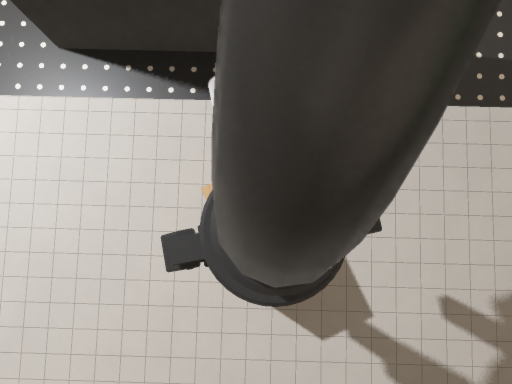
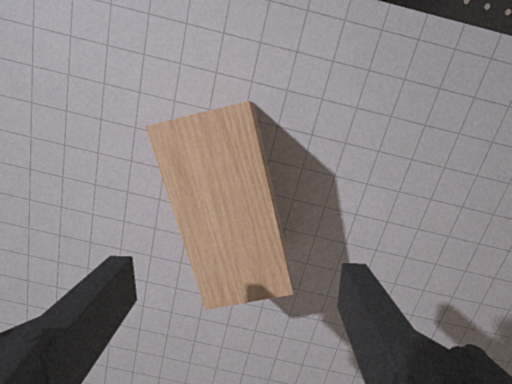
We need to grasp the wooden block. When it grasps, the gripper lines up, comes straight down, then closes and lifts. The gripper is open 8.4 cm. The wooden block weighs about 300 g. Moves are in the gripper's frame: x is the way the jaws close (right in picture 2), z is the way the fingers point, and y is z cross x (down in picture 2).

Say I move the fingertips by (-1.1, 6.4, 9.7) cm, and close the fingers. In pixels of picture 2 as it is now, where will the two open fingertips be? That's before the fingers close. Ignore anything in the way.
(180, 281) and (287, 284)

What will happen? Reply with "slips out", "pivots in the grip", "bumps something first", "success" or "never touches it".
slips out

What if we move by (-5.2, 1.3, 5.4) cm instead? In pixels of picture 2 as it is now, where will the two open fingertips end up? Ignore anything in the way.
(90, 245) and (228, 249)

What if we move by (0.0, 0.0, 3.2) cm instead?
(161, 244) and (324, 249)

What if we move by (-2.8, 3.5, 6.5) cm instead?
(139, 269) and (266, 273)

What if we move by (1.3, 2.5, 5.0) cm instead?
(196, 269) and (337, 274)

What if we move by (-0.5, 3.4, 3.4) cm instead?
(157, 297) and (309, 303)

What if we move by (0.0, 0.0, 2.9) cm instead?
(159, 246) and (325, 251)

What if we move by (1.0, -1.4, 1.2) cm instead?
(167, 237) and (360, 243)

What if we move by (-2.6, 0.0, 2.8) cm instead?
(107, 246) and (273, 251)
